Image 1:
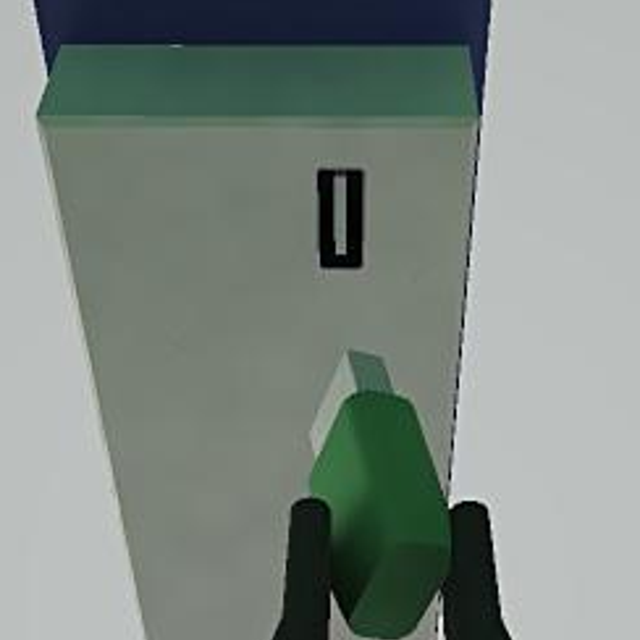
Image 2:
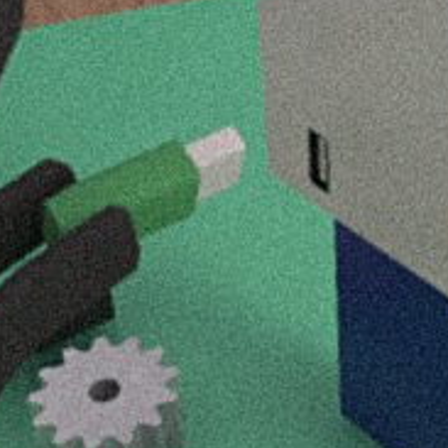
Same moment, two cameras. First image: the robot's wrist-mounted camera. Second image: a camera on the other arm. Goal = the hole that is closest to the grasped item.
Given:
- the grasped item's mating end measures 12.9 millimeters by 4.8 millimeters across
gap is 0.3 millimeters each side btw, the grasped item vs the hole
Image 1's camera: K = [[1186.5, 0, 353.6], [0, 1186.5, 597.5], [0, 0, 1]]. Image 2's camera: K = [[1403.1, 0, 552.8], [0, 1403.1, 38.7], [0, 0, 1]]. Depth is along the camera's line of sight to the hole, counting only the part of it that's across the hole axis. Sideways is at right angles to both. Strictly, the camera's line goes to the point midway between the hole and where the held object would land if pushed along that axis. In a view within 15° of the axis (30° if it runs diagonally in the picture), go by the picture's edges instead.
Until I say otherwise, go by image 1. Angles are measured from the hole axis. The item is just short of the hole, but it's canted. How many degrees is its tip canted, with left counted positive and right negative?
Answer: +9.9°

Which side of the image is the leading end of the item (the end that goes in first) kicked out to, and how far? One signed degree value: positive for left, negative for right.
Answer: 9.9°

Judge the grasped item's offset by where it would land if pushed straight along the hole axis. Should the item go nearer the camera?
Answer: Yes

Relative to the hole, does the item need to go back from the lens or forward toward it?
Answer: Forward toward the lens, 12 mm.

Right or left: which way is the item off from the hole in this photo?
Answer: It's off to the right.

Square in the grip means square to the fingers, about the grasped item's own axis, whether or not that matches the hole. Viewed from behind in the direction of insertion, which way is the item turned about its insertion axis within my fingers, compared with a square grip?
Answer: Clockwise

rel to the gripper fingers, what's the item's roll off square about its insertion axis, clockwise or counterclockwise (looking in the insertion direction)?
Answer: clockwise

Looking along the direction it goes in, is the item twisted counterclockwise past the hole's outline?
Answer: No.

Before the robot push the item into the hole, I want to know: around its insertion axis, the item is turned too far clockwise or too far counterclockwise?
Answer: Too far clockwise

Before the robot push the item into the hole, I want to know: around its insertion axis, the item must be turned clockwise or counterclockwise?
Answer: Counterclockwise

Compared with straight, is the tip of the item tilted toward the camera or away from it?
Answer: The tip is tilted 1.7° away from the camera.

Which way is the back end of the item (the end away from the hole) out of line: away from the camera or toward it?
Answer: Toward it

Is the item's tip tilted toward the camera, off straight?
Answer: No.
